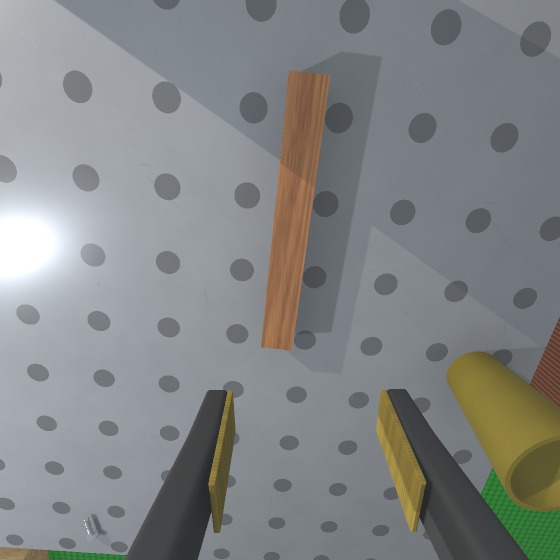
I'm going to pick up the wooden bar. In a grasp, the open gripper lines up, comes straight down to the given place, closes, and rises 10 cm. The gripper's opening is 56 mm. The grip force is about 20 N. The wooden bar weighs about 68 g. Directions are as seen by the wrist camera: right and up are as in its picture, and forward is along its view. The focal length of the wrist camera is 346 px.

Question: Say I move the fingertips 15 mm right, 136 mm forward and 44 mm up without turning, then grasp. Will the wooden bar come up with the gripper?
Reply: No.

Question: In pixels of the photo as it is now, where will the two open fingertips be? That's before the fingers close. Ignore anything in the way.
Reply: [277, 289] and [348, 289]

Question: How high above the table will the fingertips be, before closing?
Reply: 7 mm

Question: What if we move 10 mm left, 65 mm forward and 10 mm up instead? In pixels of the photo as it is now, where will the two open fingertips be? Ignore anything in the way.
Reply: [232, 351] and [329, 351]

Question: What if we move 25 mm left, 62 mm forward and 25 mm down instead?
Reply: [204, 413] and [302, 412]

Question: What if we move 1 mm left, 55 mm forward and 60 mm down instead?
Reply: [245, 482] and [348, 482]

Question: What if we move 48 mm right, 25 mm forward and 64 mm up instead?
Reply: [344, 252] and [466, 251]

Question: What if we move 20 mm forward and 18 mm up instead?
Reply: [240, 352] and [365, 352]

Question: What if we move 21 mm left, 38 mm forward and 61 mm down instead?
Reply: [202, 504] and [314, 503]

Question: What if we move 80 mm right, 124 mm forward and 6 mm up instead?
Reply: [363, 340] and [437, 340]
